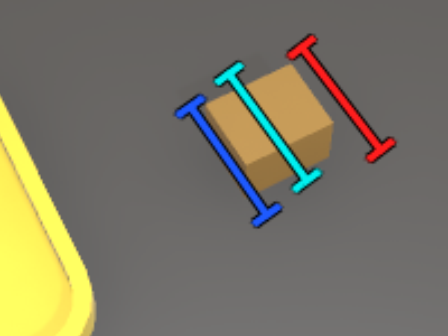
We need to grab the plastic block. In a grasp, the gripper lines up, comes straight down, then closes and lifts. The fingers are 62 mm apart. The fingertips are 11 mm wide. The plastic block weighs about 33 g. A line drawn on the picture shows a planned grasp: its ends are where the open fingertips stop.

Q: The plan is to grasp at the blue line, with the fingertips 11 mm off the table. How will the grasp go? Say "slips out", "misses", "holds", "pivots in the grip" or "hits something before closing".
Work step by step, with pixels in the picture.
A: Open fingertips: (190, 106) and (266, 214)
Way in: clear.
The fingers overlap it by 15 mm from their tips.
Width at the pads: 33 mm
Once gripped, the pads press on it head-on.
Weight: about 33 g
Center of mass: (268, 131), 20 mm horizontally from the middle of where it's gripped
The pads can hold that.
Answer: holds
